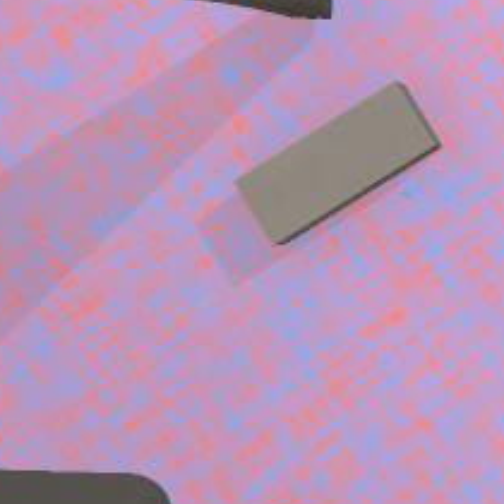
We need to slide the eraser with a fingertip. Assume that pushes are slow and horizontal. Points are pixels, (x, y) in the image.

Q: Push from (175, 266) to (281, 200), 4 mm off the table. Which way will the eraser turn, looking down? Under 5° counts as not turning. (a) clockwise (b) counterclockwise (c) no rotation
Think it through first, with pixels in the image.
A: In the image, it goes mostly right.
The center of mass is at (340, 163).
The push's line passes through the center of mass.
Pushing right, through the center of mass, slides it with almost no turn.
Answer: c
